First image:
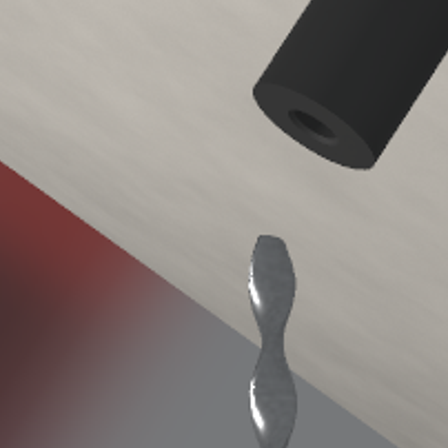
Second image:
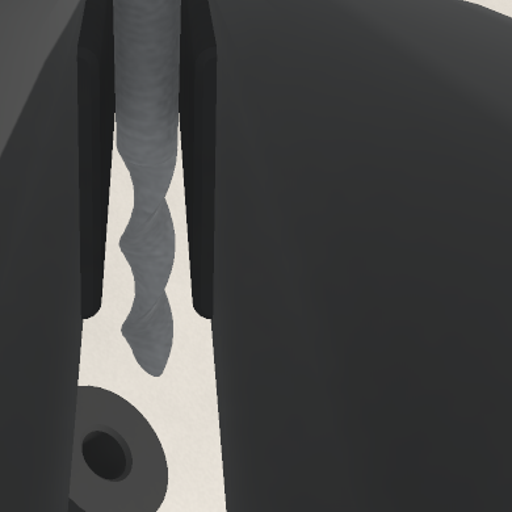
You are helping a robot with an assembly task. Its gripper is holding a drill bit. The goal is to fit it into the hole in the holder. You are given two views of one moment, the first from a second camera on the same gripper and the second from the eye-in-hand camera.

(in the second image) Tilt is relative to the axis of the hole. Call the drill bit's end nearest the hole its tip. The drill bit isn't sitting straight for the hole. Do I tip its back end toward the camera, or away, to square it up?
Away
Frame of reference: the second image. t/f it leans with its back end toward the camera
true
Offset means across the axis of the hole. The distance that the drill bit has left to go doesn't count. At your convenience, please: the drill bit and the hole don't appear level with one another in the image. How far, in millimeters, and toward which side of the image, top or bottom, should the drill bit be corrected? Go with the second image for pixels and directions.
Toward the bottom, 5 mm
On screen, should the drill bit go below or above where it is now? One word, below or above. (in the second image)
below
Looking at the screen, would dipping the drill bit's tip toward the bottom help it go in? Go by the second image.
No
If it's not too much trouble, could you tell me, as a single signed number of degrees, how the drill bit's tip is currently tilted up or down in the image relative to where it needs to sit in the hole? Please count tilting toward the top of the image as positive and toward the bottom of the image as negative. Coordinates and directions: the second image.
-23.8°
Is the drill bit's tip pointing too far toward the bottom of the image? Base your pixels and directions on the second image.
Yes
